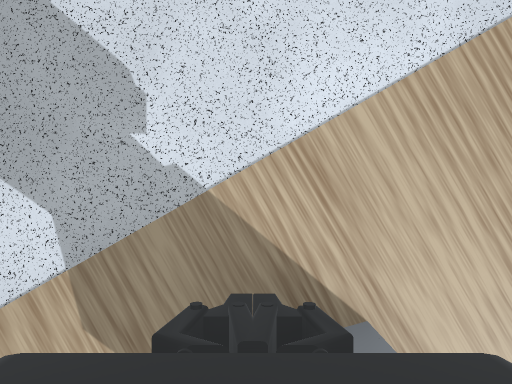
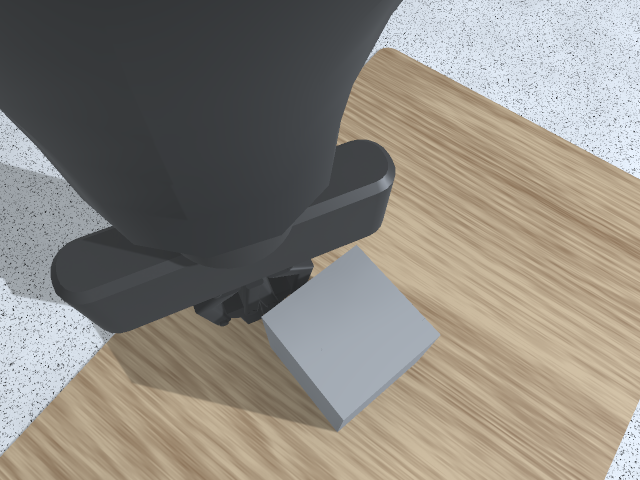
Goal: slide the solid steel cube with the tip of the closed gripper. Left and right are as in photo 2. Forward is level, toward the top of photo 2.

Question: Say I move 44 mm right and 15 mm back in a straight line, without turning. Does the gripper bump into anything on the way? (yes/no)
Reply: yes
